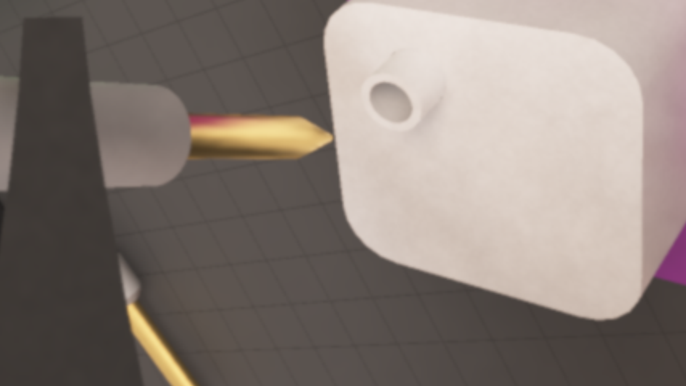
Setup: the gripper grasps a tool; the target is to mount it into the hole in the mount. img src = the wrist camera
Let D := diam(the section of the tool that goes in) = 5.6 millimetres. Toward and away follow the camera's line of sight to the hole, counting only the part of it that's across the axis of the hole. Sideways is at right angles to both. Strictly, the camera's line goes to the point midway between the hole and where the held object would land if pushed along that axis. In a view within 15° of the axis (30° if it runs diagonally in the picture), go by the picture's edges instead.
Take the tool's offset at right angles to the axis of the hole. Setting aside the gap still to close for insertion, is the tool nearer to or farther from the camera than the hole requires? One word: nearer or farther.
farther
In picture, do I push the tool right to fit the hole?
Yes
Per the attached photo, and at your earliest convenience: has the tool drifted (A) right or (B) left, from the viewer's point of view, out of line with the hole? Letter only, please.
B
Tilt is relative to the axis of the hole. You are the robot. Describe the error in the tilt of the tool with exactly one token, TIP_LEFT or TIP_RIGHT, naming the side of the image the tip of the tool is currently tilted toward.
TIP_RIGHT
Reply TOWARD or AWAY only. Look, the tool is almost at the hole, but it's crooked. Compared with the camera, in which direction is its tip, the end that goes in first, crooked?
AWAY
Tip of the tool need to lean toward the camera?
Yes
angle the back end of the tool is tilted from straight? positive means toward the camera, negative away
+21°
